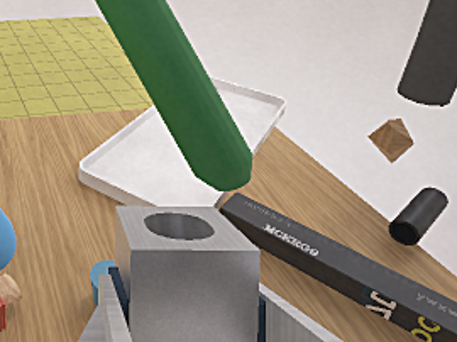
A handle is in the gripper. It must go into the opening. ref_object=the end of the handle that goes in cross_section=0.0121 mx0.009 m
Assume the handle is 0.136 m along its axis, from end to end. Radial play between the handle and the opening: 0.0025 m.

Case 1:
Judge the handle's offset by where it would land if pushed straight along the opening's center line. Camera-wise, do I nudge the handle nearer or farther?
farther
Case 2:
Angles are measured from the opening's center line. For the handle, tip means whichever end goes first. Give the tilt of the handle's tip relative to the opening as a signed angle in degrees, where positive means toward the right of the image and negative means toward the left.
+29°
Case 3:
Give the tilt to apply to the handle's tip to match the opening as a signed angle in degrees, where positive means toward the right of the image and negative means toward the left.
-29°
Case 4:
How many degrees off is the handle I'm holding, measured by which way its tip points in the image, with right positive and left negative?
29°
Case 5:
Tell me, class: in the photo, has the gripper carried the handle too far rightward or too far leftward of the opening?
It has carried it too far rightward.
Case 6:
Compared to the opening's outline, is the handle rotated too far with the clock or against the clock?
against
